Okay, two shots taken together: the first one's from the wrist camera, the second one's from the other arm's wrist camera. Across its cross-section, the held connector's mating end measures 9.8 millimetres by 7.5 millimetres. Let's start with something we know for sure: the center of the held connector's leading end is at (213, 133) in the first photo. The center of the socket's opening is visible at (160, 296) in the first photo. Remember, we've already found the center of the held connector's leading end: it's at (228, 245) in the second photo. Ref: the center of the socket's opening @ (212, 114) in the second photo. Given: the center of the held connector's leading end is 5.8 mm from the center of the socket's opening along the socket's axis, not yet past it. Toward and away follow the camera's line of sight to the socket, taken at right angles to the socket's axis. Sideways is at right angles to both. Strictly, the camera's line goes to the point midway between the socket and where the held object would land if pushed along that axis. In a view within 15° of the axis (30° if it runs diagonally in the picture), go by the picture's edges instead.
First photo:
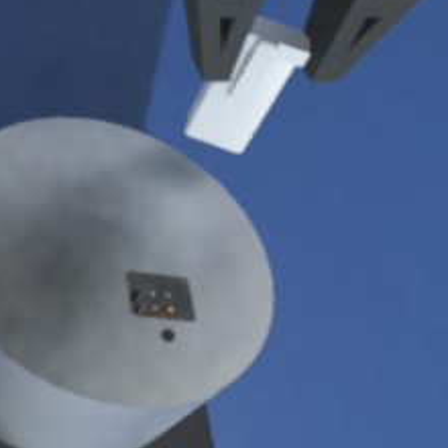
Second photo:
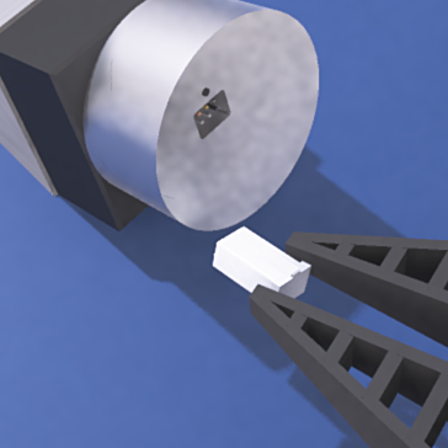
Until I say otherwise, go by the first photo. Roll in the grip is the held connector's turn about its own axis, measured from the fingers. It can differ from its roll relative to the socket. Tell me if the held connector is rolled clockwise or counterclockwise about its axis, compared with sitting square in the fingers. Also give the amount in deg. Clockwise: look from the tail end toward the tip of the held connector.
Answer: Clockwise, 20 degrees
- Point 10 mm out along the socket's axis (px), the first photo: (193, 258)
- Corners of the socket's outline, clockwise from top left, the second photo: (192, 115), (223, 87), (231, 113), (201, 141)
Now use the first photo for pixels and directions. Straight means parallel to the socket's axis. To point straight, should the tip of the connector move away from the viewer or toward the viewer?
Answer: away
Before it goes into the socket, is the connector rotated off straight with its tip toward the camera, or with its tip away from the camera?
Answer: It's rotated with its tip toward the camera.
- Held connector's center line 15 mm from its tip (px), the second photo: (281, 281)
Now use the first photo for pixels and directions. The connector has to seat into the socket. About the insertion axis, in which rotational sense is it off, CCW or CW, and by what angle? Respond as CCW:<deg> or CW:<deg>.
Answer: CW:21
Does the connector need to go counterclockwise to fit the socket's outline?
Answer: Yes
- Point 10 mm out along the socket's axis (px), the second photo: (247, 128)
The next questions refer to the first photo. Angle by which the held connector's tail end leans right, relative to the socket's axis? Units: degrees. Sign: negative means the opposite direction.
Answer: -6
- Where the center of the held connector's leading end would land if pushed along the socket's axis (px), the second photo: (209, 235)
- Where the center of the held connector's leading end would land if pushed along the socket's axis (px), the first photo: (196, 157)
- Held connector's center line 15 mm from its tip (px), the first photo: (260, 49)
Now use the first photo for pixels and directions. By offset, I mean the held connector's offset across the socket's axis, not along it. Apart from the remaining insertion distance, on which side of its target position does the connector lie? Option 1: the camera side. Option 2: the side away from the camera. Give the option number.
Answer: 2
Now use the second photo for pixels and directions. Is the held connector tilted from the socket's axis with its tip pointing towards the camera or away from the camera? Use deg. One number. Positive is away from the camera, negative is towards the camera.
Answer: -9
